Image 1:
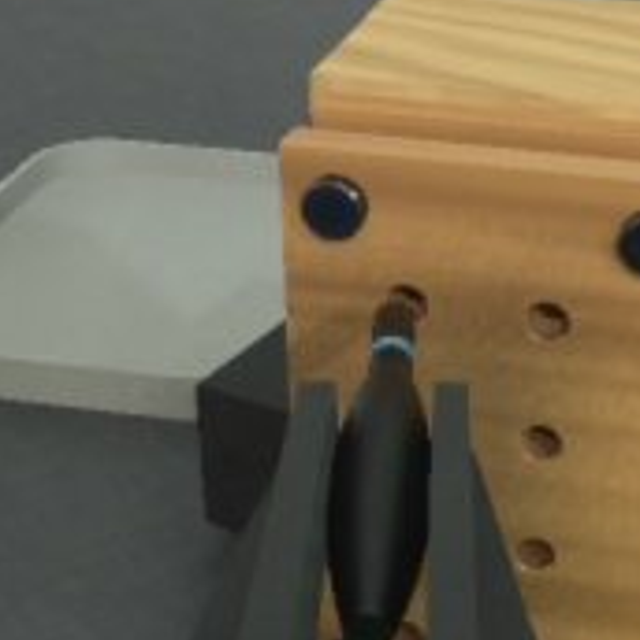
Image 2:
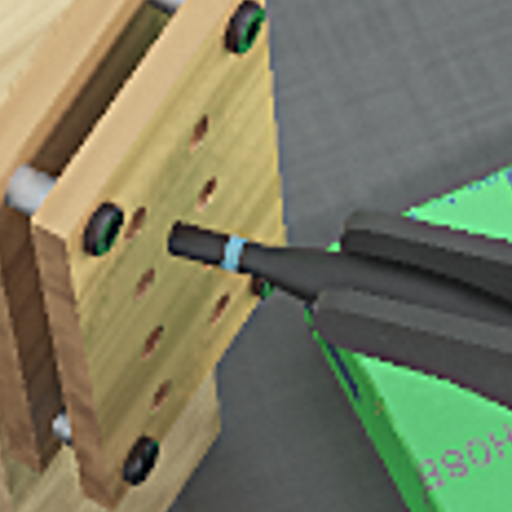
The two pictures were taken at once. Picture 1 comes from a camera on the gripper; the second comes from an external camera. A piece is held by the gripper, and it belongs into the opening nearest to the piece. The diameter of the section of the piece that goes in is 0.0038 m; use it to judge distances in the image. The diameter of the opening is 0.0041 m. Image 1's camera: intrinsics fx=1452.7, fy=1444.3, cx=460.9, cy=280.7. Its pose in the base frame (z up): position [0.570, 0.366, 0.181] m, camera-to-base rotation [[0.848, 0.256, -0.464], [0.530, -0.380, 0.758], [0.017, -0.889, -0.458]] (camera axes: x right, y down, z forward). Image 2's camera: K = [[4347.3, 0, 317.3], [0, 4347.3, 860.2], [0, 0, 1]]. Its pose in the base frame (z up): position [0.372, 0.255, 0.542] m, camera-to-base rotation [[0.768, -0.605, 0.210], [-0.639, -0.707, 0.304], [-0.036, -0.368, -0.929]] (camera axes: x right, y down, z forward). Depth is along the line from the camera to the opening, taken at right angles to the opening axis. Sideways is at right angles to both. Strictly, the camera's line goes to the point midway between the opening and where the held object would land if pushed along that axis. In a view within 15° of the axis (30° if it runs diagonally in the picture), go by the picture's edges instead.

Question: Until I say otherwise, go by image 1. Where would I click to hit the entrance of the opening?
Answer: (405, 305)
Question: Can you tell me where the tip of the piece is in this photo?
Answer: (394, 318)
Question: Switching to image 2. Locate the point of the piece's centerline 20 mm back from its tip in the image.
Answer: (342, 283)
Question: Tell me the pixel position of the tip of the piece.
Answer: (172, 237)
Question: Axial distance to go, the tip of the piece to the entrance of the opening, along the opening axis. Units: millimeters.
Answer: 5 mm
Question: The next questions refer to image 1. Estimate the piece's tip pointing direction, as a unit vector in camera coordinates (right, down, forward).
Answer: [0.00, -0.46, 0.89]
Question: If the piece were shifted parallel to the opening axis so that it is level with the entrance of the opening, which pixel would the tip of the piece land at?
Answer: (408, 294)
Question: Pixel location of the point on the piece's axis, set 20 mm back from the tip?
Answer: (385, 437)
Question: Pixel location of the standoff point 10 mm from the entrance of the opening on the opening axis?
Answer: (376, 355)
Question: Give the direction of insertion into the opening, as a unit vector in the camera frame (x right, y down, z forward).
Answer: [0.22, -0.44, 0.87]
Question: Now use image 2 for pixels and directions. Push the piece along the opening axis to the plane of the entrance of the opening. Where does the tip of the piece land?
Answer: (135, 218)
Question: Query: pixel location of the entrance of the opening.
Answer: (134, 225)
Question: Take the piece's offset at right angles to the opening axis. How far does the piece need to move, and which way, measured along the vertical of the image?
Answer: 1 mm toward the bottom
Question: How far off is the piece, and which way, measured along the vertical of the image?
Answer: 1 mm toward the top
